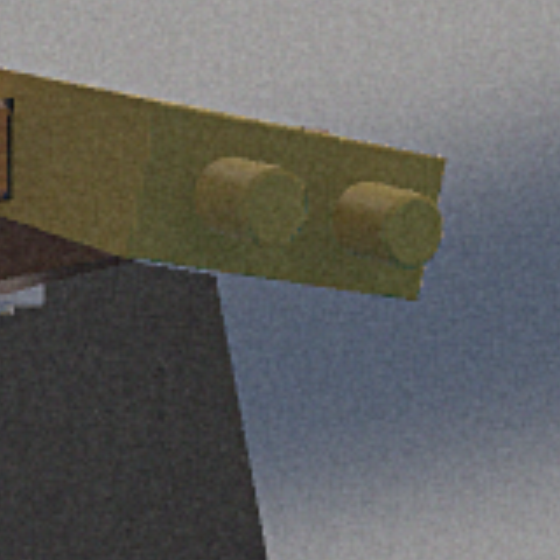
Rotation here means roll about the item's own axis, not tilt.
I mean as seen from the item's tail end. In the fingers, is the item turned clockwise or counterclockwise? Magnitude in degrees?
Counterclockwise, 5°
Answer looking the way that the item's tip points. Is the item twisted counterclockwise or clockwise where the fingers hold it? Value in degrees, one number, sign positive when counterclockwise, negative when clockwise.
5
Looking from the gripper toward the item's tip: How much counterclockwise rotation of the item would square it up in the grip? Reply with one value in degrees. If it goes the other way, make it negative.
-5
